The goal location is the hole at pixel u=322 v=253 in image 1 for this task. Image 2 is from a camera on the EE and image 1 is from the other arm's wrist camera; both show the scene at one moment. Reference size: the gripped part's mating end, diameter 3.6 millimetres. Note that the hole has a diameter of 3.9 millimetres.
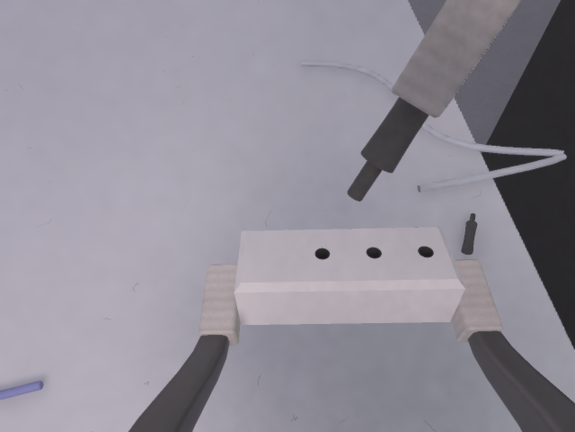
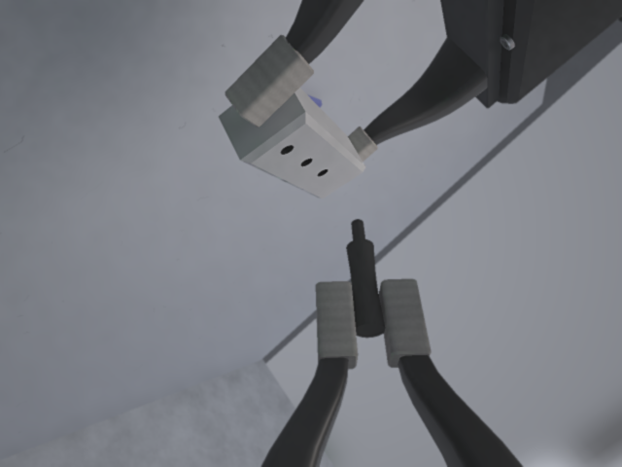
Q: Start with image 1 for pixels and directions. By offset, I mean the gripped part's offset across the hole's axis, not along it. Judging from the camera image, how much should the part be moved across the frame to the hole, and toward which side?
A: 6 mm toward the left
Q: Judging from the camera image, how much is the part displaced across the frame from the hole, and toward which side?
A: 6 mm toward the right
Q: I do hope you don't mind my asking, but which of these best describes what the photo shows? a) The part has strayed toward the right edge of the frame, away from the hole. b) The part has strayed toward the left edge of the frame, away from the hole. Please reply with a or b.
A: a
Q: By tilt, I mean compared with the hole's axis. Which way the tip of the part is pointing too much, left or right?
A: It points too much to the left.
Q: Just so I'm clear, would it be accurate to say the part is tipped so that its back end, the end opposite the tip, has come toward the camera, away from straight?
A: No
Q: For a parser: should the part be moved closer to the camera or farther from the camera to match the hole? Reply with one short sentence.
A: It should be moved farther from the camera.
